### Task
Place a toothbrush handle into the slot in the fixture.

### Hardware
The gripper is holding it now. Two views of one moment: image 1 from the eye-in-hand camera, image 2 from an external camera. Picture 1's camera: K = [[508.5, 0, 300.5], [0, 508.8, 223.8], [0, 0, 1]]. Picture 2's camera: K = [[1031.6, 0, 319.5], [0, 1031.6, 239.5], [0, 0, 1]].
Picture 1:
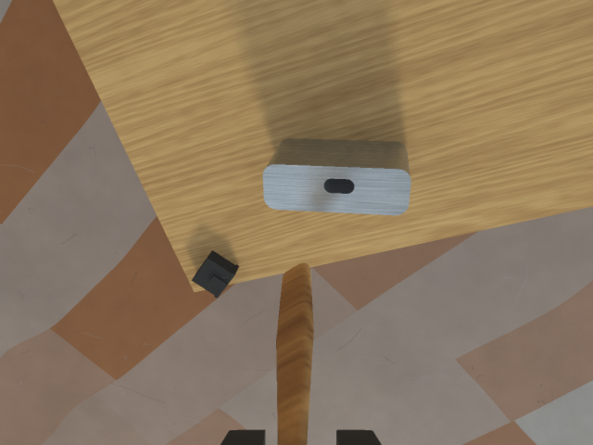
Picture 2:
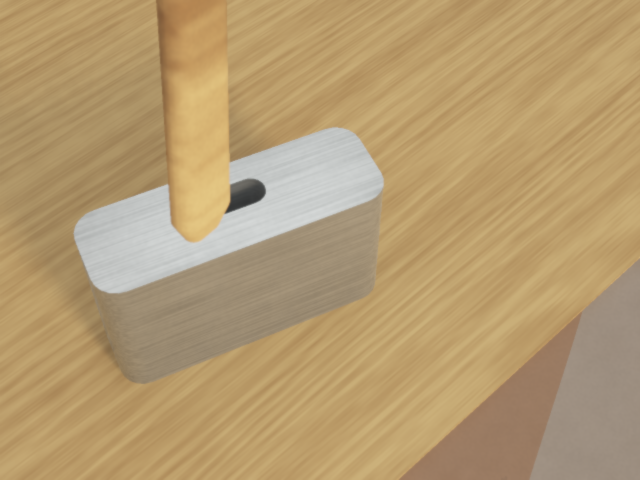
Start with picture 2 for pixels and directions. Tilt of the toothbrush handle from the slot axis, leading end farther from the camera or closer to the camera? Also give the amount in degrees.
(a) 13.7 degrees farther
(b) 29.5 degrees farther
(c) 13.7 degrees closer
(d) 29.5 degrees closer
c
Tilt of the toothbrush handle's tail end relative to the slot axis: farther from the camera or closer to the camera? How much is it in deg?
13.7 degrees farther
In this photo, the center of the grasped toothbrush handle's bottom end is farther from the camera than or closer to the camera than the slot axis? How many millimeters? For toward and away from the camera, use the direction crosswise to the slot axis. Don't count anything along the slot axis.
27 mm closer
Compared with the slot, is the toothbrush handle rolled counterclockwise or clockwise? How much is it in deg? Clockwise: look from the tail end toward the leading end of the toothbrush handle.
31.2 degrees counterclockwise
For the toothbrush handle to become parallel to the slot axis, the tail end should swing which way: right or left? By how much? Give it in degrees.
4.6 degrees left
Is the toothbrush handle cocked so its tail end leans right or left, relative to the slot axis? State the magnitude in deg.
4.6 degrees right
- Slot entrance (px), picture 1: [339, 186]
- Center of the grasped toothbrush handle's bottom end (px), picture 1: [296, 270]
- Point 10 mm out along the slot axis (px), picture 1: [337, 195]
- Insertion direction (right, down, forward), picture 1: [0.14, -0.44, 0.89]
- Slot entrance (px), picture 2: [235, 196]
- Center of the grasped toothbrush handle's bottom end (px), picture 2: [201, 229]
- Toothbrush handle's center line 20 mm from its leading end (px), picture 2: [197, 125]
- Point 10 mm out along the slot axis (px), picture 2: [231, 164]
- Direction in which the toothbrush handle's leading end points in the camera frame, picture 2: [-0.04, 0.76, 0.65]
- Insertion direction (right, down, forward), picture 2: [0.00, 0.57, 0.82]
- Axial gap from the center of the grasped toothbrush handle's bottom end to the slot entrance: 28 mm
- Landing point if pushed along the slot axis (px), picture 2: [215, 318]
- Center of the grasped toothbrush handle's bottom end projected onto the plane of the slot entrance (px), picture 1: [306, 236]
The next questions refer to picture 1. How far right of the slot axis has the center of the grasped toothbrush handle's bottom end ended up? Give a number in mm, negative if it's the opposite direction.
-8
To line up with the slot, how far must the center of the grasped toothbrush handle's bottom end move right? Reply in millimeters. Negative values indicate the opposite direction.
8
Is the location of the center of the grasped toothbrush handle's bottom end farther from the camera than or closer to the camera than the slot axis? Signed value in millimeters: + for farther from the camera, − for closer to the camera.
27
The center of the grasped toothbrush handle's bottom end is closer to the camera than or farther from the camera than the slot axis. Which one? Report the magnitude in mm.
27 mm farther
